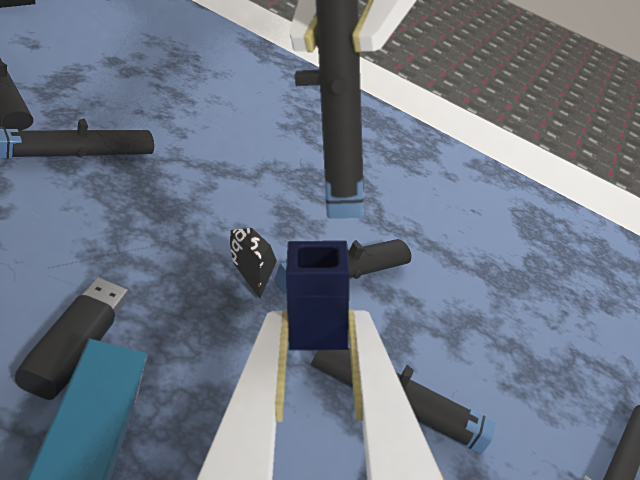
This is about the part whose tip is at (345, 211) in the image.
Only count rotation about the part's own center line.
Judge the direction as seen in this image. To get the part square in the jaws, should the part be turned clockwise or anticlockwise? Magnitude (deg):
16 deg clockwise

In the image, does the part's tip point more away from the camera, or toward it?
away
